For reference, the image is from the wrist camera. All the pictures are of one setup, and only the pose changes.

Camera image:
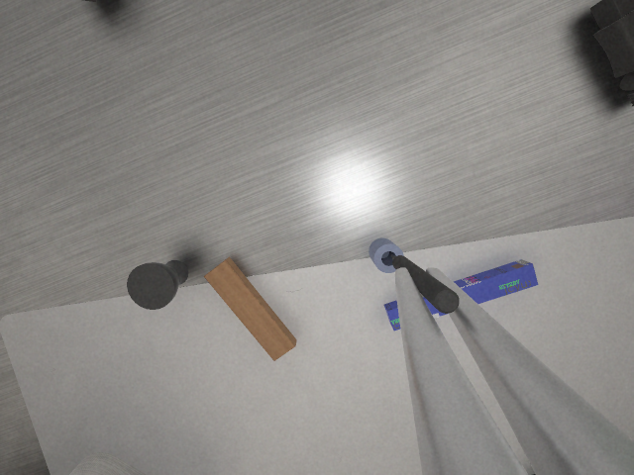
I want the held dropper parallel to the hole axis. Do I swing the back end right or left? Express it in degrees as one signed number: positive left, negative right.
0.0

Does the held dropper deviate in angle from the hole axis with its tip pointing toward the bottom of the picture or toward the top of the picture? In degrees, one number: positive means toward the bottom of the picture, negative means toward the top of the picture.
2.2

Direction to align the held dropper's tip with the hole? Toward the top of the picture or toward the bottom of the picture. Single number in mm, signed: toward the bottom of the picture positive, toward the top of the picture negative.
3.8

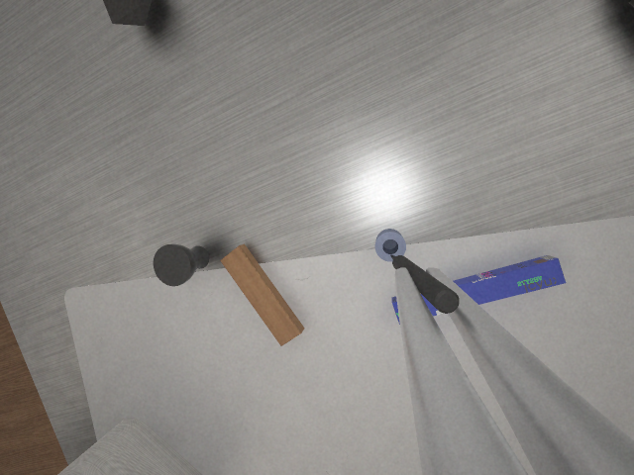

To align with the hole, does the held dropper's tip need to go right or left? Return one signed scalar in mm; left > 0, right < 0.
0.5

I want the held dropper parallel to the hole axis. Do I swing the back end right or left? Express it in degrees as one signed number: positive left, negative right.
10.7

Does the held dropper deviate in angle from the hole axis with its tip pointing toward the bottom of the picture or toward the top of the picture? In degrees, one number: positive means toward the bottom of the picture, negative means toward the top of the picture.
-0.5

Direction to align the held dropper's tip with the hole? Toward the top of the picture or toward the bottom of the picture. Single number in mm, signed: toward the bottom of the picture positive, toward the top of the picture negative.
-5.2

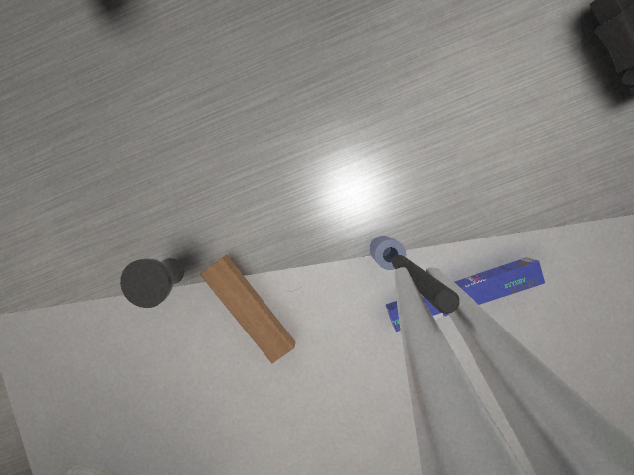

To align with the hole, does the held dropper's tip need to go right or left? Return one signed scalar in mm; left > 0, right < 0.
0.0

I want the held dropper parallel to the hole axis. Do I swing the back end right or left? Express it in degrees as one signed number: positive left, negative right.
0.0

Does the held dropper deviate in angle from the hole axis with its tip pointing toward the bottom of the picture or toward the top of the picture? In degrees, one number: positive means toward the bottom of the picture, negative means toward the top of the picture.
0.0

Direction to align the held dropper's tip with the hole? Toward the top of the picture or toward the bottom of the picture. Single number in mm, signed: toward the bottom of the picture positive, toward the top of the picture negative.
0.0

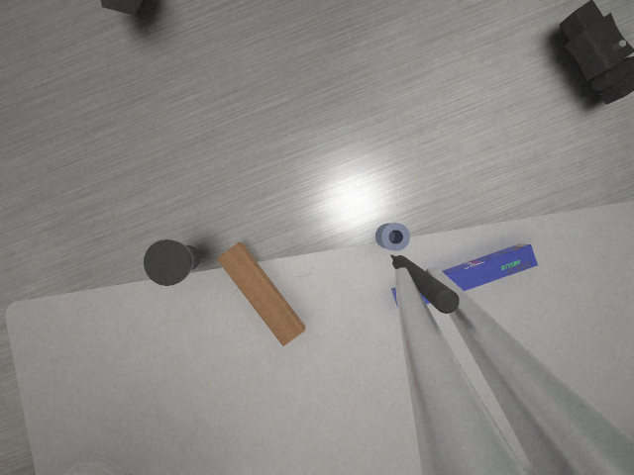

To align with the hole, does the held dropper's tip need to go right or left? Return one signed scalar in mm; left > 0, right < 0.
-7.9

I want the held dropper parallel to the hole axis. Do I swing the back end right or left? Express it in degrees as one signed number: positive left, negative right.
-1.0

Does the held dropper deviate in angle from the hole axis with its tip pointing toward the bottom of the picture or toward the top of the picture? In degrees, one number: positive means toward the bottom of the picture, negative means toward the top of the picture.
-5.4

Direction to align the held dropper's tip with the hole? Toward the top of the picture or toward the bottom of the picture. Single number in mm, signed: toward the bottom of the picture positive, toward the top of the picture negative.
-12.0

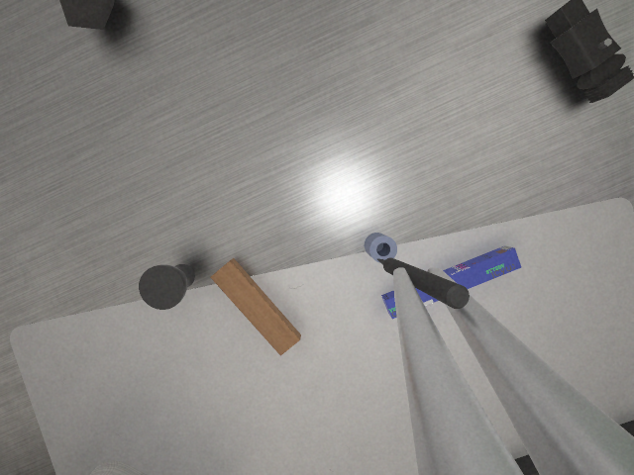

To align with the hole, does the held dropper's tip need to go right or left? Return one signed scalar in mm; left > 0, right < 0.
-9.5

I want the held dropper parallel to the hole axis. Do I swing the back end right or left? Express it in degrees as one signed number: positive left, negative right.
6.2

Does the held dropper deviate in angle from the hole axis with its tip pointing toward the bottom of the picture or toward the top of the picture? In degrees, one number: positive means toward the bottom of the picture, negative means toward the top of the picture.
2.1

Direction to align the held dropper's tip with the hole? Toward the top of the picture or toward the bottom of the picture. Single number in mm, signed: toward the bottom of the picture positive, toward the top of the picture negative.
-2.8

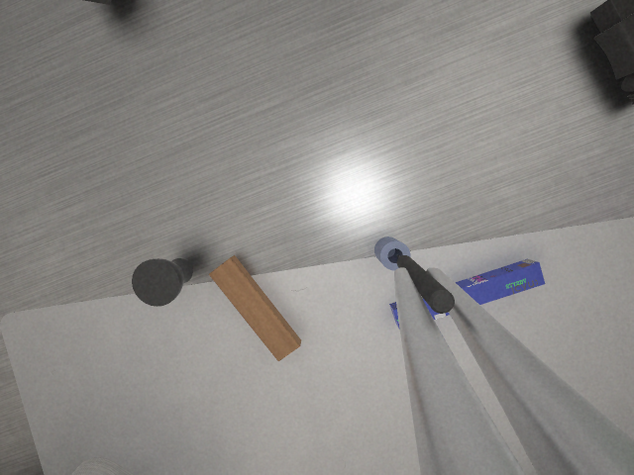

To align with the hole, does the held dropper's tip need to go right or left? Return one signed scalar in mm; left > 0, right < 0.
-0.1

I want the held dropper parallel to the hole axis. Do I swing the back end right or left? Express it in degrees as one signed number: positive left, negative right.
-3.6

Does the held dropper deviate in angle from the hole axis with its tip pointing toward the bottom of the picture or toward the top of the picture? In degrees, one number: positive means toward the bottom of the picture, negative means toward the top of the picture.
-0.1

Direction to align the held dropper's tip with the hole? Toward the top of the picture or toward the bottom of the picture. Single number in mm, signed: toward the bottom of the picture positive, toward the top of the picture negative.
1.7

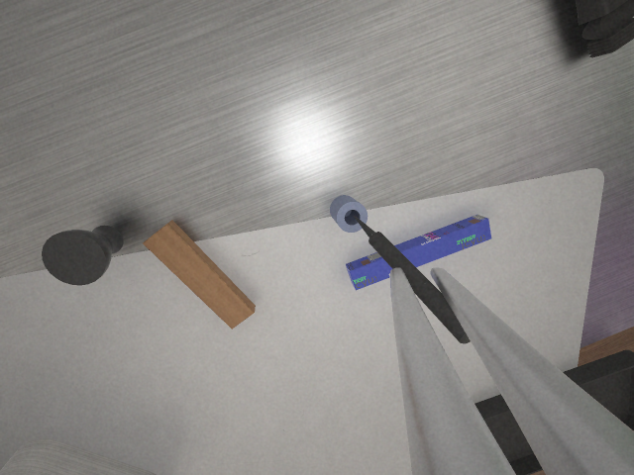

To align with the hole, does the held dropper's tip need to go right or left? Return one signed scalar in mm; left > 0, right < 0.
-0.6

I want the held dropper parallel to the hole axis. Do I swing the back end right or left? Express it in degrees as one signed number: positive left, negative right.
16.3

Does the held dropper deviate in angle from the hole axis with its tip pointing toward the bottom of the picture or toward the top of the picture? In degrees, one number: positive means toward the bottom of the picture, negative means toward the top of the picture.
-18.7

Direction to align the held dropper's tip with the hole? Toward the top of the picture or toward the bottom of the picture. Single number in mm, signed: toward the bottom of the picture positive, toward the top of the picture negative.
2.6

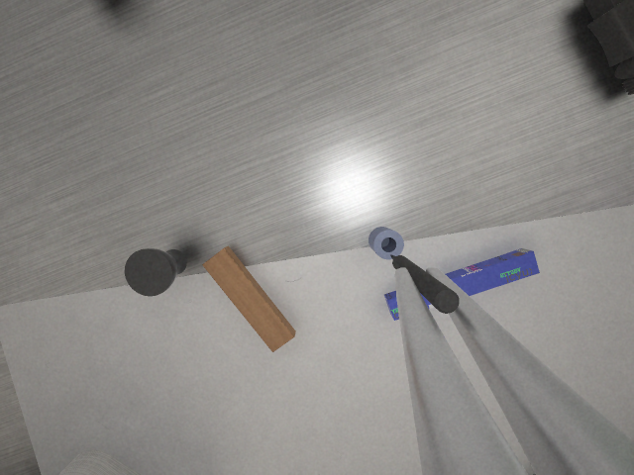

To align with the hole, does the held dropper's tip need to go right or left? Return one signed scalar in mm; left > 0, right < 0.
0.4

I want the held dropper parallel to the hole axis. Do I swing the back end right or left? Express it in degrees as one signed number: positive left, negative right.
0.0

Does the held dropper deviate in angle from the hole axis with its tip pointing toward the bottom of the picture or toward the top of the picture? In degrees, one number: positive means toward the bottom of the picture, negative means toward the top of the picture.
0.0

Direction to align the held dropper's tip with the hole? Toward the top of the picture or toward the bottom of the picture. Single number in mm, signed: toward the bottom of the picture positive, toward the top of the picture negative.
-6.2
